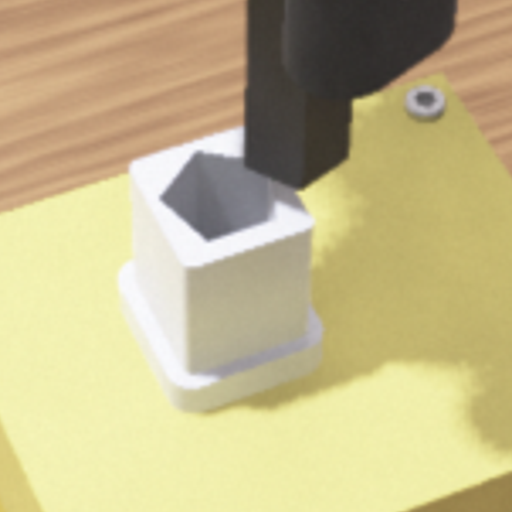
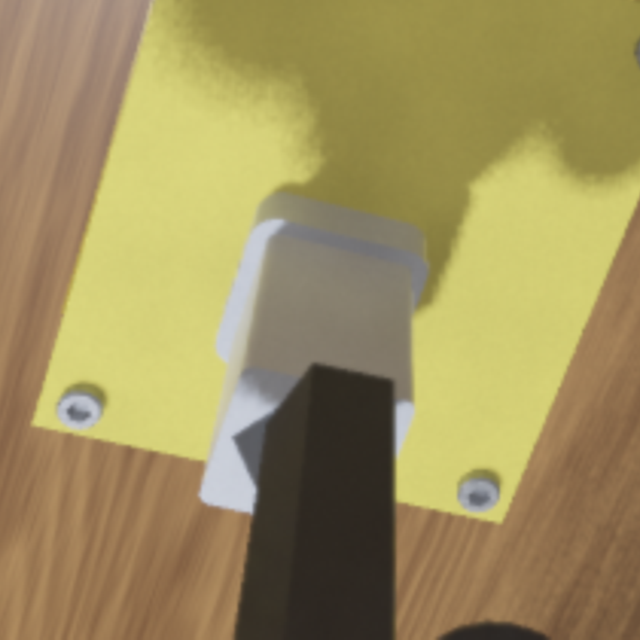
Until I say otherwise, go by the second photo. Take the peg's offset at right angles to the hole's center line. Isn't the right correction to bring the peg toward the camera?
No
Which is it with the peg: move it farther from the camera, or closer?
Move it farther from the camera, 9.2 mm.
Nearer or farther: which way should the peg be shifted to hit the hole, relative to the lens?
Farther
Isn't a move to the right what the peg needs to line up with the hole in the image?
No
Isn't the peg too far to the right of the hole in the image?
Yes
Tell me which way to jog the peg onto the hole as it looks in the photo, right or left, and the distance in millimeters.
Left, 2.8 millimeters
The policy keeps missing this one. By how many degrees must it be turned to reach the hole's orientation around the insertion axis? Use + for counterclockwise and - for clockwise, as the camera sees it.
-19°
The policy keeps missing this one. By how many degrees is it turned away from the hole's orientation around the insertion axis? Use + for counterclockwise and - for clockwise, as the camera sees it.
19°
